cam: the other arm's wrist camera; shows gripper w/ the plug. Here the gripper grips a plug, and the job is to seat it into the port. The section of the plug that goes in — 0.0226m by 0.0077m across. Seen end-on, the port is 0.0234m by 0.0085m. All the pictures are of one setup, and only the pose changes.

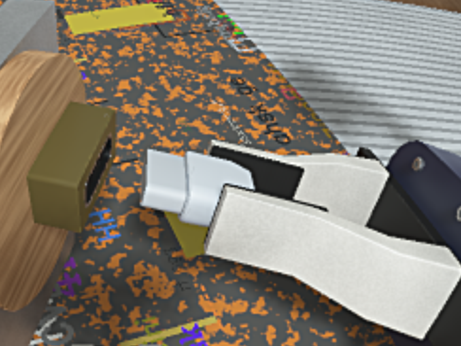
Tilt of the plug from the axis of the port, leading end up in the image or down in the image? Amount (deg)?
0.4 deg up
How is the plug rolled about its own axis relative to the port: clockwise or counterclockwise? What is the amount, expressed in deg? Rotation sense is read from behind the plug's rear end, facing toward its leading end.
13.0 deg clockwise
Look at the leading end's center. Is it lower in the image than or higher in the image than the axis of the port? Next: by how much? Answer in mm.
0.7 mm higher
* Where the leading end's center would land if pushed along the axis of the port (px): (102, 167)
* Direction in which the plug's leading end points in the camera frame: [-0.97, -0.19, -0.11]

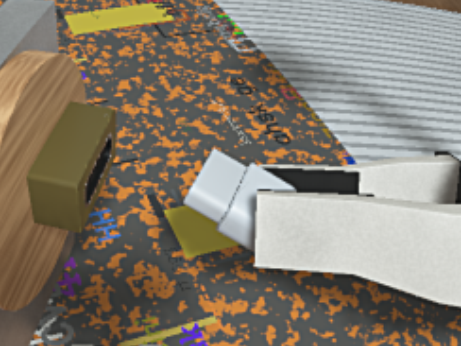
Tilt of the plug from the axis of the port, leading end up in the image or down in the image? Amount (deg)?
17.6 deg up
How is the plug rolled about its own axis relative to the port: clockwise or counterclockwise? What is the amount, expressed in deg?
5.1 deg clockwise
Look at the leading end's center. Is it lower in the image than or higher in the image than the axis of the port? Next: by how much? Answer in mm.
4.3 mm higher
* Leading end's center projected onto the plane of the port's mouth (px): (105, 155)
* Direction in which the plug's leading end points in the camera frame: [-0.87, -0.50, 0.05]

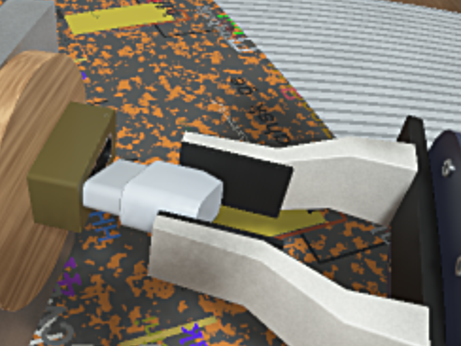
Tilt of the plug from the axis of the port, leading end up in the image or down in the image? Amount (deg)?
2.1 deg up
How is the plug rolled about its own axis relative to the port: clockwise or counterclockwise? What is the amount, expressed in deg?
20.2 deg clockwise
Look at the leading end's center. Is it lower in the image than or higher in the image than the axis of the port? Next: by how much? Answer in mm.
3.3 mm lower
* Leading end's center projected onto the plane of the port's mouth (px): (94, 179)
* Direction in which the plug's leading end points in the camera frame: [-0.89, -0.27, 0.37]

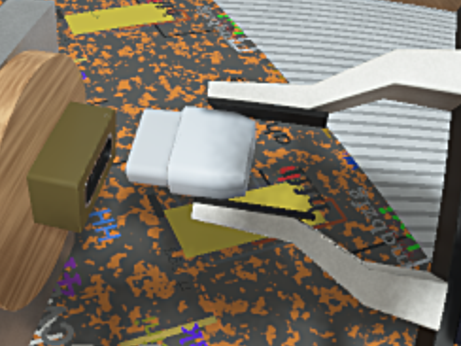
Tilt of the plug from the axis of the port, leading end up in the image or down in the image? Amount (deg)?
4.5 deg down
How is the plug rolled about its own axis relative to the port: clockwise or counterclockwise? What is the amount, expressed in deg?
15.3 deg counterclockwise
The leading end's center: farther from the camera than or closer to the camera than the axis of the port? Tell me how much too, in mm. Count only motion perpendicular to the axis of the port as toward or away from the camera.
1.1 mm closer
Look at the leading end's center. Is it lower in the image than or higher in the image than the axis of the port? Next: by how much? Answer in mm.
9.1 mm higher
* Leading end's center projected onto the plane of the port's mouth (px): (104, 137)
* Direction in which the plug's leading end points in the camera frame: [-0.94, -0.16, 0.29]

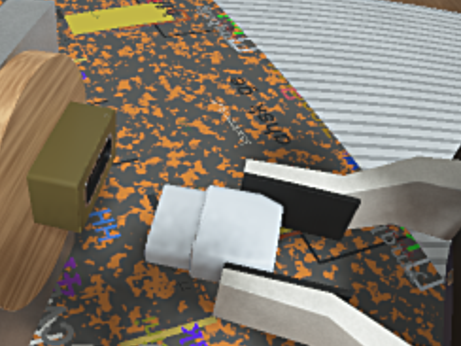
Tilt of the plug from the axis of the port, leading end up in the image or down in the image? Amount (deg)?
2.2 deg down
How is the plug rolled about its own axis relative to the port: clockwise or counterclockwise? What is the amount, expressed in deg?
5.9 deg counterclockwise
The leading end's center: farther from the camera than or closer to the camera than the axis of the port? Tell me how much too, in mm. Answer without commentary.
11.3 mm closer
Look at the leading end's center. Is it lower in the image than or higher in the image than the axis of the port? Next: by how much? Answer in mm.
10.8 mm lower
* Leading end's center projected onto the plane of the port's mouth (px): (80, 205)
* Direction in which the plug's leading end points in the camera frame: [-0.96, -0.19, 0.21]
